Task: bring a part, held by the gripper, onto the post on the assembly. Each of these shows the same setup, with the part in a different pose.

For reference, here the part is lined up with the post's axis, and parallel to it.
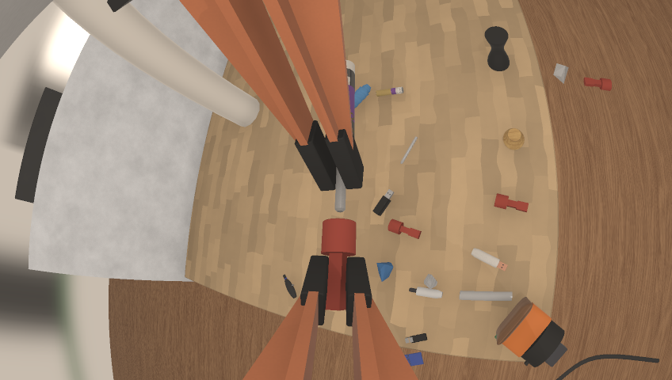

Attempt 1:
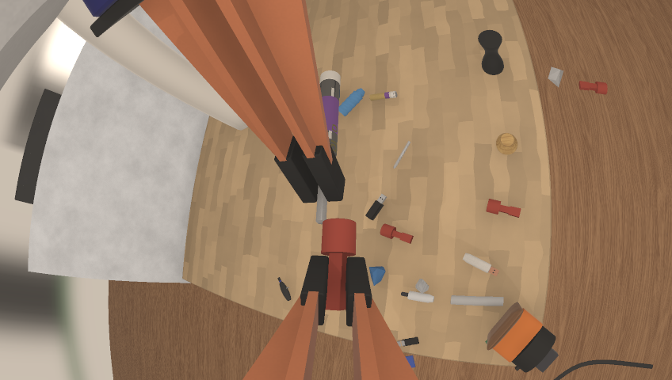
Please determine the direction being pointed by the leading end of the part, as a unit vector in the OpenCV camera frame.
[0.04, -0.93, 0.36]

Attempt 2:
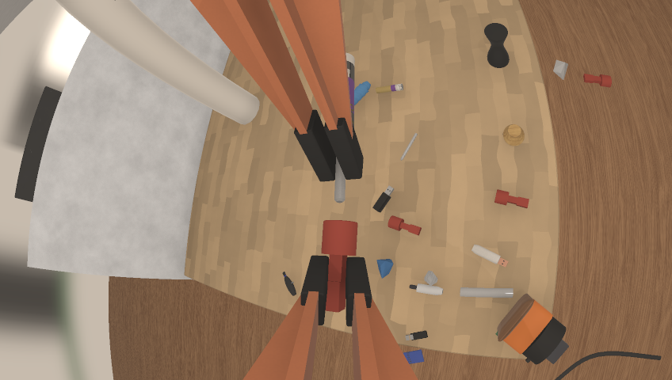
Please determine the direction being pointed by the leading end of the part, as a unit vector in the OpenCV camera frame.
[0.06, -0.98, 0.21]

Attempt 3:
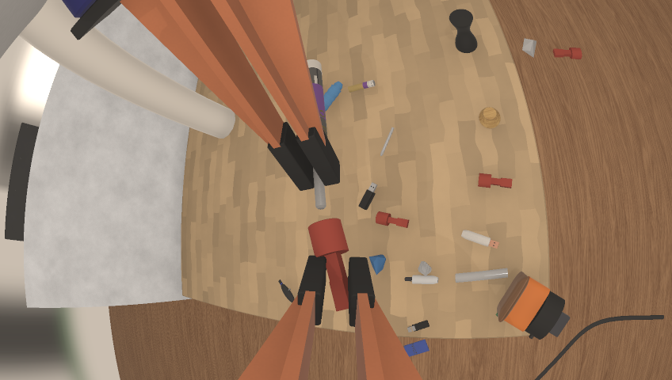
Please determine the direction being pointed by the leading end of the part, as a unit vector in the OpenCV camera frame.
[-0.25, -0.90, 0.34]
